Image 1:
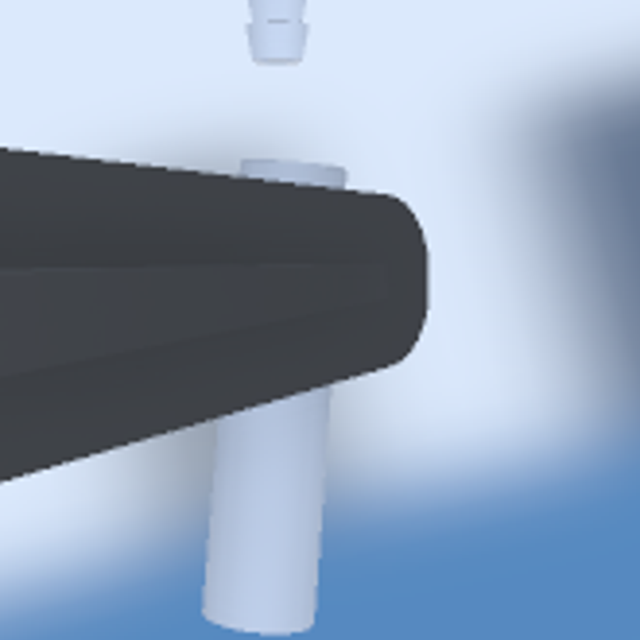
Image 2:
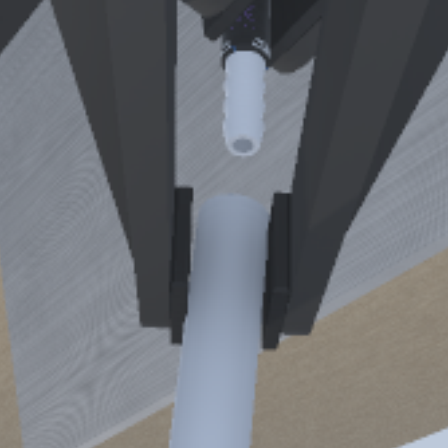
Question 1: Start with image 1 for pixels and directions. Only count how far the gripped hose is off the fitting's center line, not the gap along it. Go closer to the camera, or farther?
Closer.
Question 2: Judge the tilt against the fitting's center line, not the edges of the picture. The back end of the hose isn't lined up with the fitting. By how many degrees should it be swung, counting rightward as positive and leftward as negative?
+5°
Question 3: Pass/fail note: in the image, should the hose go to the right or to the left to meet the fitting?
To the left
